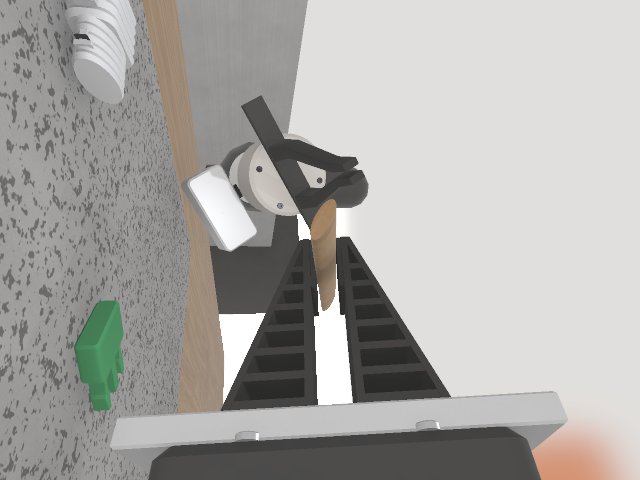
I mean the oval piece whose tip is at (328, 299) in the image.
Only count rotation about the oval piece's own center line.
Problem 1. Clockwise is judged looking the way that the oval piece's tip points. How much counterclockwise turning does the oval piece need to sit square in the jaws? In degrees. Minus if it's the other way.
+29

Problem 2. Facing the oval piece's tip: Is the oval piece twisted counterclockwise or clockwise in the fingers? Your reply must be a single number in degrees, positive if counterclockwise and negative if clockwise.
+29
